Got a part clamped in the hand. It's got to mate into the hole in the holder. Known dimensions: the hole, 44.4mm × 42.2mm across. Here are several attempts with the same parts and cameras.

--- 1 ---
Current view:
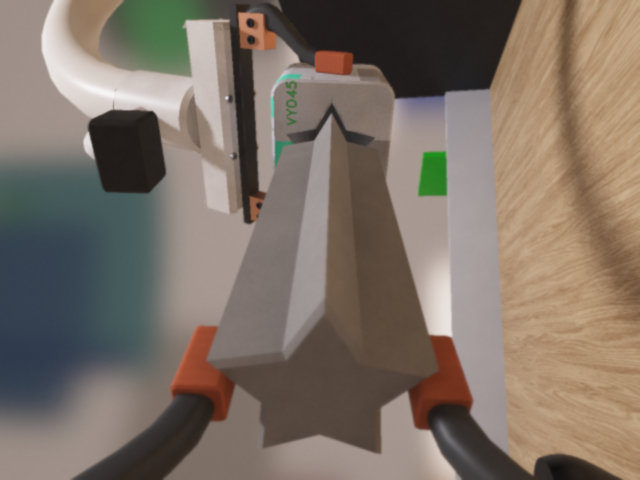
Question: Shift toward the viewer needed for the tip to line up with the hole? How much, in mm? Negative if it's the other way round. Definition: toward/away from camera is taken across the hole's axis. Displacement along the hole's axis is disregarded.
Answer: 0.0
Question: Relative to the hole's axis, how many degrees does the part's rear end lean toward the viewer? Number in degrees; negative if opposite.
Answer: 0.0
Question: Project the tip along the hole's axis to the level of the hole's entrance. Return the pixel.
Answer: [330, 150]
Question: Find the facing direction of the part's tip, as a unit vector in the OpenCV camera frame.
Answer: [0.03, -0.49, 0.87]

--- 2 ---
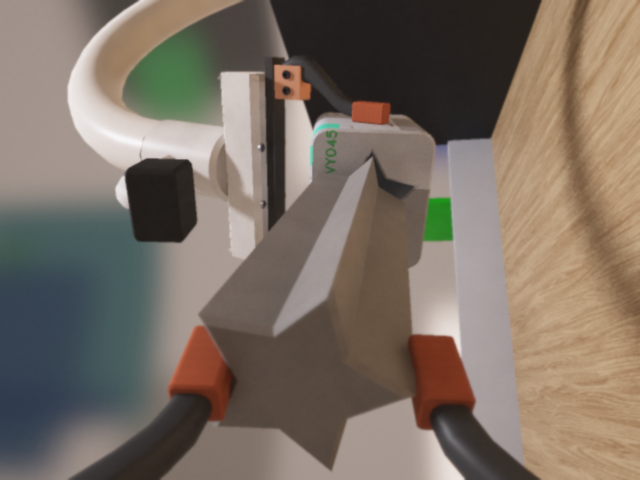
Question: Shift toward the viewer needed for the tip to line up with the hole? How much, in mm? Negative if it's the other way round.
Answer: -1.8
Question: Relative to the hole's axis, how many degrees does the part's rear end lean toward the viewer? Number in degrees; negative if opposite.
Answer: 4.6
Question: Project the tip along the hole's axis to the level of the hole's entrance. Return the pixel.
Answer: [356, 198]
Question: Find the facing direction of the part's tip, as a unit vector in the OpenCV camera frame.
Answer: [0.16, -0.34, 0.92]

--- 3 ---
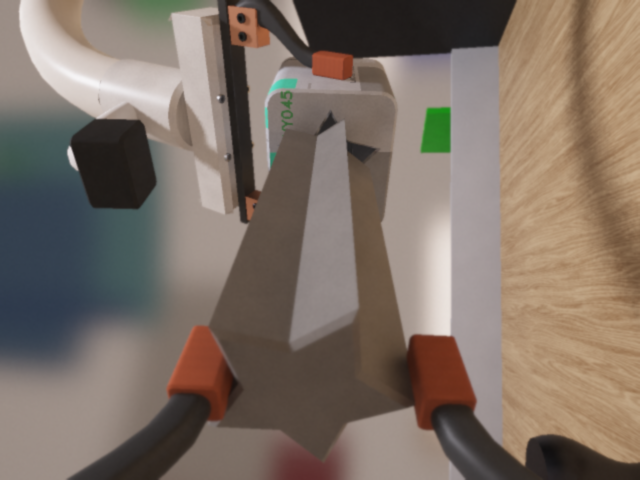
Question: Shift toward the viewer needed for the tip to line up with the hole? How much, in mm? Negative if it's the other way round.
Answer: -1.4
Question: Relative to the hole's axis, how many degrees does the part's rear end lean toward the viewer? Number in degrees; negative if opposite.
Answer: 6.1
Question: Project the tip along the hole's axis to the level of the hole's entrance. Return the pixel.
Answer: [322, 159]
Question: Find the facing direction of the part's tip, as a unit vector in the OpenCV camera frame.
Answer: [0.03, -0.49, 0.87]

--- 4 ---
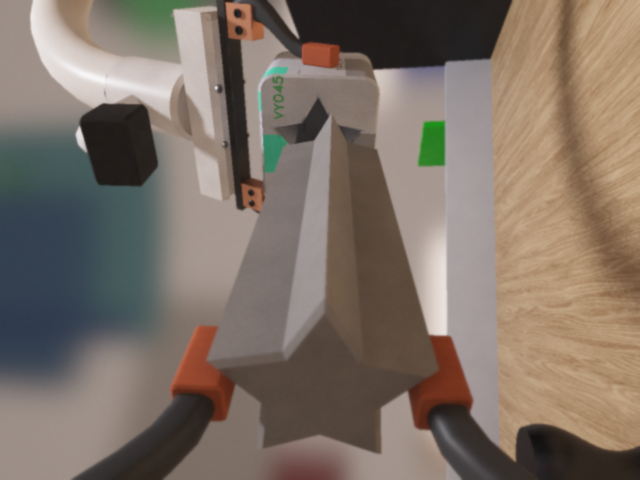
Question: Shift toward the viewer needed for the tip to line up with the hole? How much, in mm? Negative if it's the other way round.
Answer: -0.5
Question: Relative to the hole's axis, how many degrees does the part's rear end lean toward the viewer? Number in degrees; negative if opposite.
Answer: 4.1
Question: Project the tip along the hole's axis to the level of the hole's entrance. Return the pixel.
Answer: [330, 143]
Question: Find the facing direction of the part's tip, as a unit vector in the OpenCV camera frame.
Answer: [0.03, -0.49, 0.87]

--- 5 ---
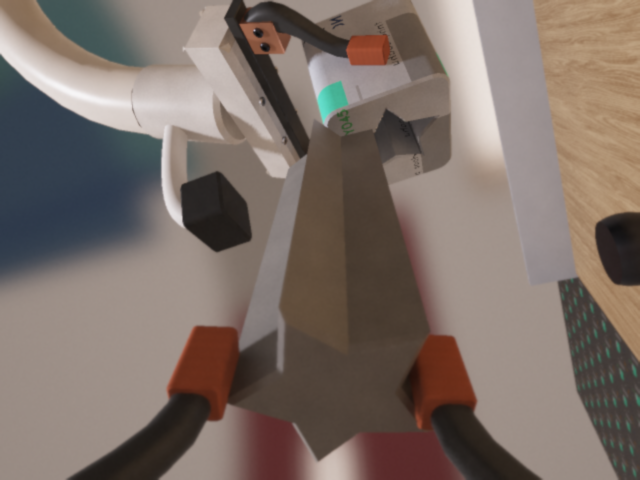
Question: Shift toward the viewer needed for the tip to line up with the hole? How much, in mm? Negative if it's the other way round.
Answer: -15.3
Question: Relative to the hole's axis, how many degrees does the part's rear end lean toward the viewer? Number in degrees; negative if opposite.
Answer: 34.1
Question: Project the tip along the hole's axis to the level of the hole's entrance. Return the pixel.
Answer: [330, 142]
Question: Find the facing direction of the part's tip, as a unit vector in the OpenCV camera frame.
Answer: [0.03, -0.49, 0.87]

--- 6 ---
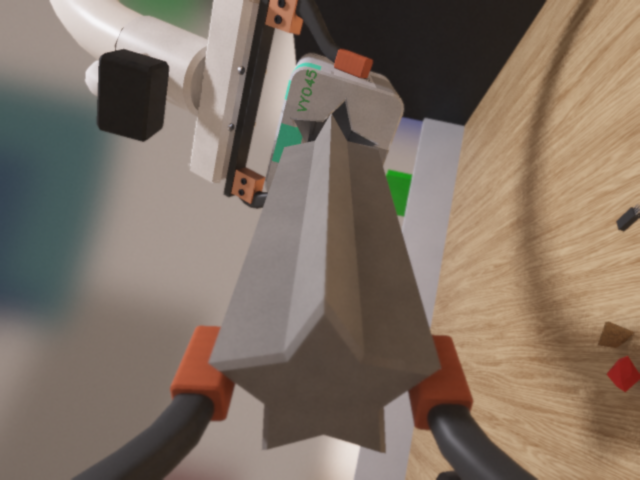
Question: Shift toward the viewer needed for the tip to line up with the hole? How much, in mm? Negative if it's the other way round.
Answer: 0.0
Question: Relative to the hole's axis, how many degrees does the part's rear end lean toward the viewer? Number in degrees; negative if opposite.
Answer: 0.0
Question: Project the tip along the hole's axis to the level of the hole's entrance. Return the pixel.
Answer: [331, 145]
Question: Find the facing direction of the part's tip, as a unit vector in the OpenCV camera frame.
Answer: [0.03, -0.49, 0.87]
